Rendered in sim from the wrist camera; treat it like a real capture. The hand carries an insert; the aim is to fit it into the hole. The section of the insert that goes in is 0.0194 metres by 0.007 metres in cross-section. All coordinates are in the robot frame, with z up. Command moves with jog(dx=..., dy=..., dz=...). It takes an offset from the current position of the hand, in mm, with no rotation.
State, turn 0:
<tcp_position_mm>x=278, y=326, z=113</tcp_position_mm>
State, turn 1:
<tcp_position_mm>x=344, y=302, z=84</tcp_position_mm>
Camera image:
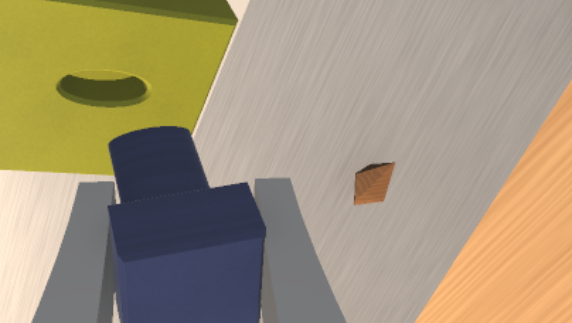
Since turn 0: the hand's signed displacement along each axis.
x=66, y=-24, z=-29
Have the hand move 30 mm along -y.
jog(dx=0, dy=-30, dz=0)
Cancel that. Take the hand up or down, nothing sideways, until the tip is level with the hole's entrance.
jog(dx=0, dy=0, dz=-10)
